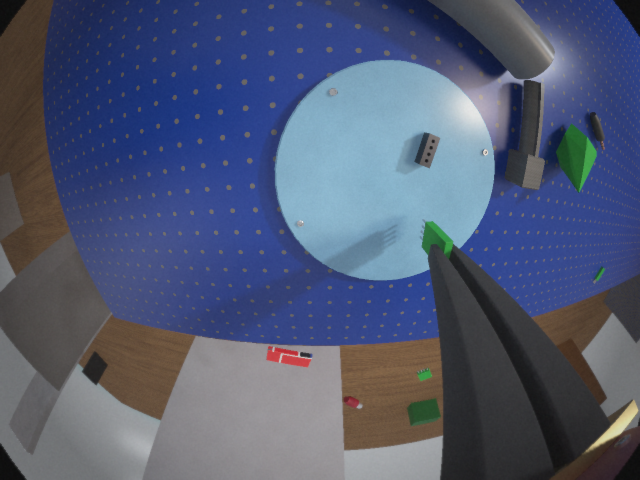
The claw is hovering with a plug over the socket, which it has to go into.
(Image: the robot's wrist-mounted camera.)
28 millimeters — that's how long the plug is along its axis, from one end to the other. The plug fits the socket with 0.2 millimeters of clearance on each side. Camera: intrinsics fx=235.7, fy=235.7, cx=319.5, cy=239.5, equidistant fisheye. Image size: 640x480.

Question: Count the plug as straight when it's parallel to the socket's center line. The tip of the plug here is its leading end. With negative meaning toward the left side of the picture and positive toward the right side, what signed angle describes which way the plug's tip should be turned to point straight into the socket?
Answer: +4.8°
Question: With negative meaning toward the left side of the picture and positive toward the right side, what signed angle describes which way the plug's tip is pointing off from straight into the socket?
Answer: -4.8°
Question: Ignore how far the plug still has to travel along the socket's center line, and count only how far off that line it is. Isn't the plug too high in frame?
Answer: No
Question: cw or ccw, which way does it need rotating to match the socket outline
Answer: cw
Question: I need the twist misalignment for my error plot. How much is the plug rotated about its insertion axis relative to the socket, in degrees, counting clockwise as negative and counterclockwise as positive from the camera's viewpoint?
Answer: 17.6°
